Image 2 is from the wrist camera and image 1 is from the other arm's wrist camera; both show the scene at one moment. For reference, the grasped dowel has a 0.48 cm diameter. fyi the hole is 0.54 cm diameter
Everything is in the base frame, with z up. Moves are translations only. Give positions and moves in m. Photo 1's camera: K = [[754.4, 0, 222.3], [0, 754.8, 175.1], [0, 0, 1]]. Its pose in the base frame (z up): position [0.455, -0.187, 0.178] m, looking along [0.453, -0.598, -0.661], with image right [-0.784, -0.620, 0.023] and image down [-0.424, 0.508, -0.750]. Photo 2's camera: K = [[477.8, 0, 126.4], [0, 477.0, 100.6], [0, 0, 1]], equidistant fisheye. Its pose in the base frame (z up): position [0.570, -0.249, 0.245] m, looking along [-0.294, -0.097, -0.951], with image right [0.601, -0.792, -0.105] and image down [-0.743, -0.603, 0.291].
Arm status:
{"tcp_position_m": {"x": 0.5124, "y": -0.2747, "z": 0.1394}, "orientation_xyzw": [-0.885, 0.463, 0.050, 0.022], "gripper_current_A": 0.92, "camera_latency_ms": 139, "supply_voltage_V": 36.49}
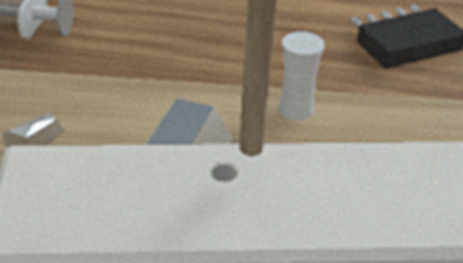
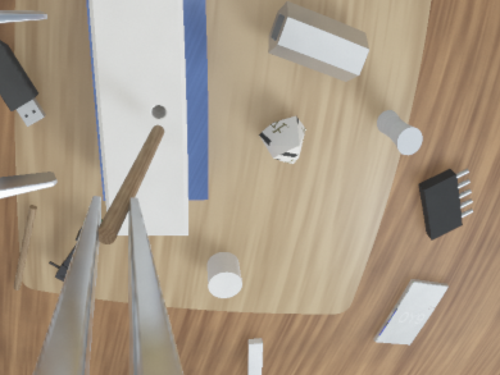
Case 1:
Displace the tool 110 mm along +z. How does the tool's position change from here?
{"x": 0.0000, "y": 0.0000, "z": 0.1100}
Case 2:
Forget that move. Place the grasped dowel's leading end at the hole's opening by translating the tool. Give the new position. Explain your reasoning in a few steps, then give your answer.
Now at {"x": 0.5124, "y": -0.2747, "z": 0.1394}
Move by {"x": 0.0040, "y": 0.0032, "z": -0.0062}
x: 0.5124 + 0.0040 = 0.5164
y: -0.2747 + 0.0032 = -0.2715
z: 0.1394 - 0.0062 = 0.1332
So: {"x": 0.5164, "y": -0.2715, "z": 0.1332}
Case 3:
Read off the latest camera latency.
139 ms
